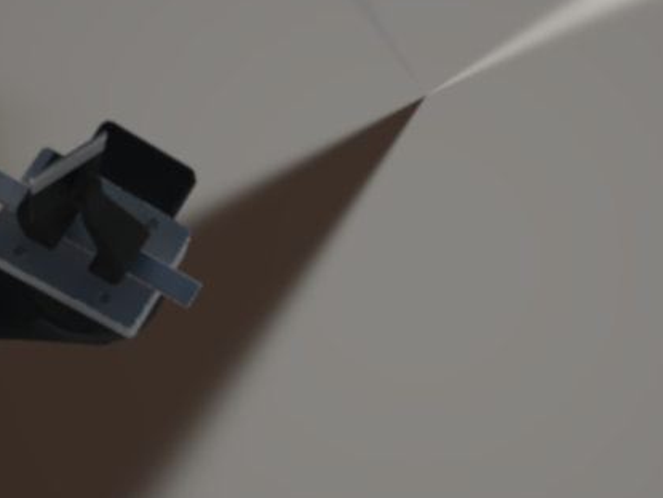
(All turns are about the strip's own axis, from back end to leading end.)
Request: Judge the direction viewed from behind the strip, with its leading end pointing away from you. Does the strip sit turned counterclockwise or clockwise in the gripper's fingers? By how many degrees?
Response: Counterclockwise, 19°
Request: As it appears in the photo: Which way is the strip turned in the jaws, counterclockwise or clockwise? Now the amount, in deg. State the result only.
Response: Clockwise, 19°
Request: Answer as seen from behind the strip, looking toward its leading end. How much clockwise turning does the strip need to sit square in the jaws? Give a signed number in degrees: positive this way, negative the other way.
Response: 19
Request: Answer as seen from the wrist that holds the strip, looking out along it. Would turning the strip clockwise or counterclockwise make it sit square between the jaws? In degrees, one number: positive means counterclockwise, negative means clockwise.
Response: -19
